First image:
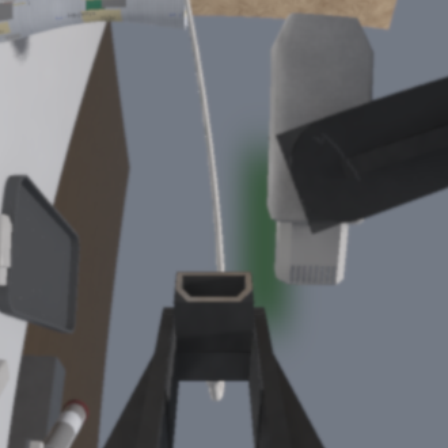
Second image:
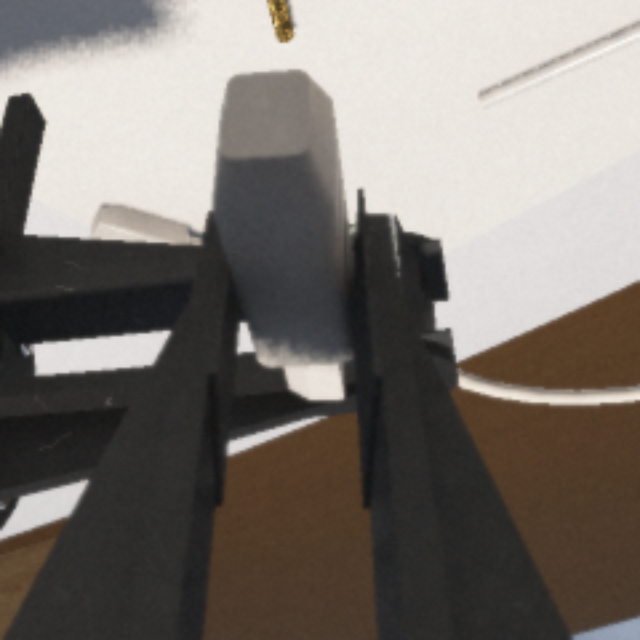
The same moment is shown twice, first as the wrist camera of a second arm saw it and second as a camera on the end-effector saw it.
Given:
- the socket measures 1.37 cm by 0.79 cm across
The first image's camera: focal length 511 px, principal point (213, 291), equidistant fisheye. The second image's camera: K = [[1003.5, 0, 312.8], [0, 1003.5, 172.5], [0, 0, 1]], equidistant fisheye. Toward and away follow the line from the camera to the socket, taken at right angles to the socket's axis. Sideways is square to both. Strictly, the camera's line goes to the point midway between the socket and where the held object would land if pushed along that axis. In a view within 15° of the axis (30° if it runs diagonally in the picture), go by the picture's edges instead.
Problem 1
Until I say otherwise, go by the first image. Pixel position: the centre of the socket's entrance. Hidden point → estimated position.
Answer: (213, 286)

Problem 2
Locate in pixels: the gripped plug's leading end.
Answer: (309, 278)

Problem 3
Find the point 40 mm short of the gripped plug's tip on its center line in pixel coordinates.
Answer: (320, 67)

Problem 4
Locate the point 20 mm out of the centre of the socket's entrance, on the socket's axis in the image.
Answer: (213, 200)

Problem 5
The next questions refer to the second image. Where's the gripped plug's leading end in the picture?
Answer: (317, 359)

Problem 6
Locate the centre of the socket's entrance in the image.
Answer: (365, 263)

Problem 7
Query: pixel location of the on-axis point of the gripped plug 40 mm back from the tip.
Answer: (278, 172)

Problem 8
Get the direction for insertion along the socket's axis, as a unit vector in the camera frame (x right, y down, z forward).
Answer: [0.34, 0.60, 0.72]

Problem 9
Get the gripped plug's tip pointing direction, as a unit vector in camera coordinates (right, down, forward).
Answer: [0.11, 0.64, 0.76]

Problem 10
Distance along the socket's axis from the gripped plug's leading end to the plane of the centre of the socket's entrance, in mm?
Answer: 6.4 mm

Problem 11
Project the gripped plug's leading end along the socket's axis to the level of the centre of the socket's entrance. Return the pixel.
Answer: (332, 379)

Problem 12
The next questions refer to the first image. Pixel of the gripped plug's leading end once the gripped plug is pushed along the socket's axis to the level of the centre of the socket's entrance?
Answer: (306, 303)

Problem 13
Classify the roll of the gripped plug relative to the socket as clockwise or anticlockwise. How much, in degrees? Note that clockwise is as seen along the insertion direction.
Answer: Clockwise, 2 deg

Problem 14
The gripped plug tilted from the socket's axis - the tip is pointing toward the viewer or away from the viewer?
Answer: Toward

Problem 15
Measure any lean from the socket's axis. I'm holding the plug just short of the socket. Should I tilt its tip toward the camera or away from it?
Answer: Away from the camera.

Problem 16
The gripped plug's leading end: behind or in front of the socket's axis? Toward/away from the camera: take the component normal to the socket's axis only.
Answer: In front

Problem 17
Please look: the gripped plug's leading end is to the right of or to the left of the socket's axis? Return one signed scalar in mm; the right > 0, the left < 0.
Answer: 19.3

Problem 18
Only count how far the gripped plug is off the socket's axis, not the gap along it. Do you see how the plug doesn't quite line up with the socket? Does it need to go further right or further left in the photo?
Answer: It needs to go further left.
